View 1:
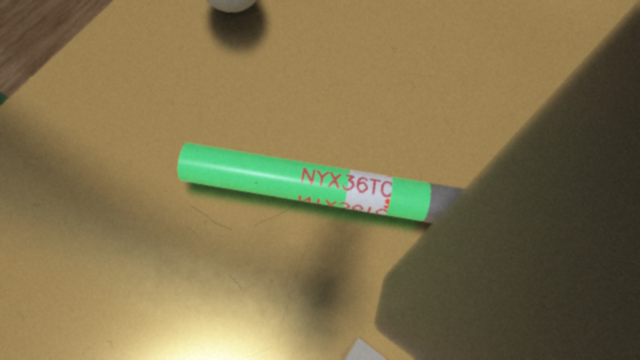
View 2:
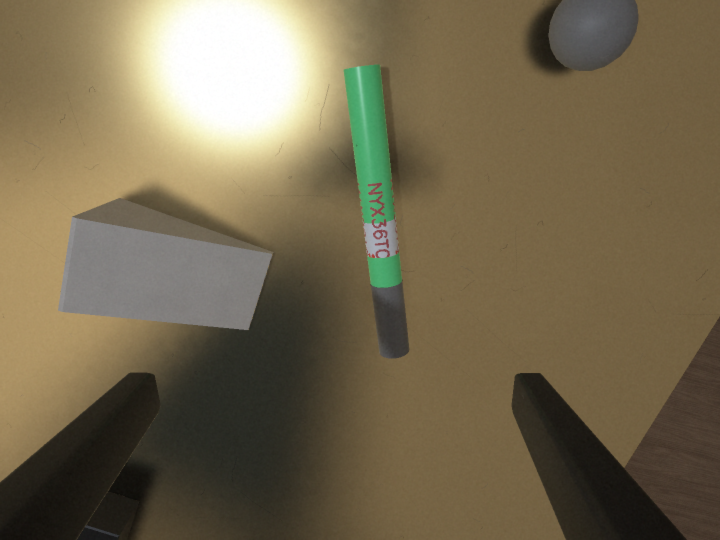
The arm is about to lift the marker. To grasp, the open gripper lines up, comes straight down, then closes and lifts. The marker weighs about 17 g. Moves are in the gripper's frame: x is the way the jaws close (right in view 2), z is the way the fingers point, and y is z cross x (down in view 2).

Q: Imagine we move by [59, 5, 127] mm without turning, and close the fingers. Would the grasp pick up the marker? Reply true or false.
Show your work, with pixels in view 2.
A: Open fingertips: [387, 246] and [560, 244]
Their height above the table: 7 mm
Way in: a finger hits the marker at [383, 261].
Answer: false

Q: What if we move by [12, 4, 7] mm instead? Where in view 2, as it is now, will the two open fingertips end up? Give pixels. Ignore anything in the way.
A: [219, 389] and [552, 389]

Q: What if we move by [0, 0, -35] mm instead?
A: [68, 511] and [572, 516]

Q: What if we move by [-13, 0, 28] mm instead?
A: [154, 334] and [439, 333]
